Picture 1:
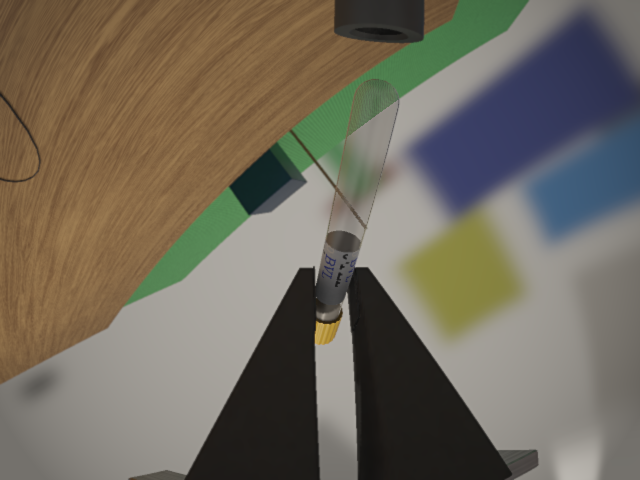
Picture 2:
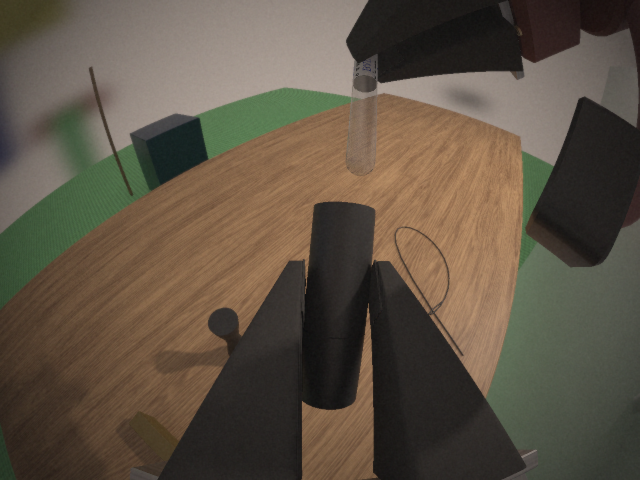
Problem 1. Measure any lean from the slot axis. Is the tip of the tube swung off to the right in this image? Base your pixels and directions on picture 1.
Yes.
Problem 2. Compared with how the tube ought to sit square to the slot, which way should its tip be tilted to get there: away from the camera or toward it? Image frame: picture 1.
Away from the camera
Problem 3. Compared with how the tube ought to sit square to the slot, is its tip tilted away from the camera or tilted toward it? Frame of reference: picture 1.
Toward it
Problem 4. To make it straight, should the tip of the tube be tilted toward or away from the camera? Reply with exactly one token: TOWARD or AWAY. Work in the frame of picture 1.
AWAY
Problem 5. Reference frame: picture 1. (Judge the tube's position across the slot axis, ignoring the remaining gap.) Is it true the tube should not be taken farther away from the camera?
No
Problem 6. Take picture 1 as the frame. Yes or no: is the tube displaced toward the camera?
Yes
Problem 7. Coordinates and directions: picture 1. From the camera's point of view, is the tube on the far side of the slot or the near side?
The near side
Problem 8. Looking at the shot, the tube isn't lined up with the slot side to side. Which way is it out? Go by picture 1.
Right
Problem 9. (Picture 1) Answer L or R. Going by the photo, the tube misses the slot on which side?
R
